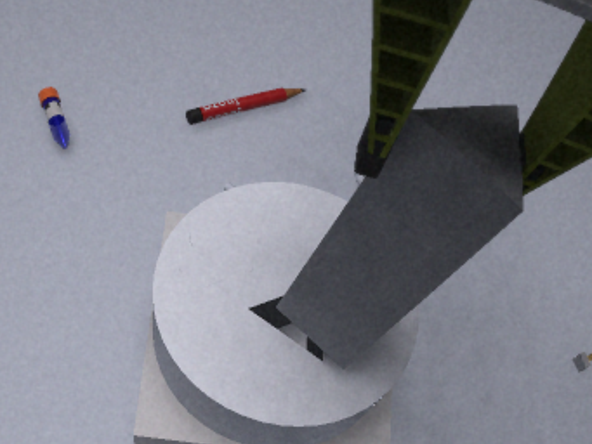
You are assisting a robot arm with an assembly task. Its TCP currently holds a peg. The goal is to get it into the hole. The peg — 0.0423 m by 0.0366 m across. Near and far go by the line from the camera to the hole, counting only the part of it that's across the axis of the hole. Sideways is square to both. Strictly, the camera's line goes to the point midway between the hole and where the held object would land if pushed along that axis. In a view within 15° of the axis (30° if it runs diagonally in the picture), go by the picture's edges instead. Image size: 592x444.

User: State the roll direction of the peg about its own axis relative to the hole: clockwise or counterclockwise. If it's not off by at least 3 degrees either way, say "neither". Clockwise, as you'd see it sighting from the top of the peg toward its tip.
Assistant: clockwise
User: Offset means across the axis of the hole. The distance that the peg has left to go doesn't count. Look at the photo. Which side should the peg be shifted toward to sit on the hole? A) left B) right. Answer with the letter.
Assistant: A
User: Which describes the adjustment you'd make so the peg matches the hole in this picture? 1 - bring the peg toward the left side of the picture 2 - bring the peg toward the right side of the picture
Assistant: 1
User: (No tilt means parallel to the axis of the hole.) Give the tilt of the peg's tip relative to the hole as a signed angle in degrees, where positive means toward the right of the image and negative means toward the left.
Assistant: -6°
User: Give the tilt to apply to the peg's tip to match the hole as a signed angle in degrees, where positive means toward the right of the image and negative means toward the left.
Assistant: +6°
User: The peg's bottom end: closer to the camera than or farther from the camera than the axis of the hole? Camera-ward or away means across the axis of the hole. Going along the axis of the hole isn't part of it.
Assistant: closer
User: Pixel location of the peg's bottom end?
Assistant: (325, 321)
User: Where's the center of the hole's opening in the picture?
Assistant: (299, 315)
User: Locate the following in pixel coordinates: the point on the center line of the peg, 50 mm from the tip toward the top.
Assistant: (365, 276)
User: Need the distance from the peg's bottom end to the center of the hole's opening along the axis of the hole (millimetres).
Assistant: 10.2 mm
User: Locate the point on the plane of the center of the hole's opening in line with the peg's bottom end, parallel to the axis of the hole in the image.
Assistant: (320, 330)
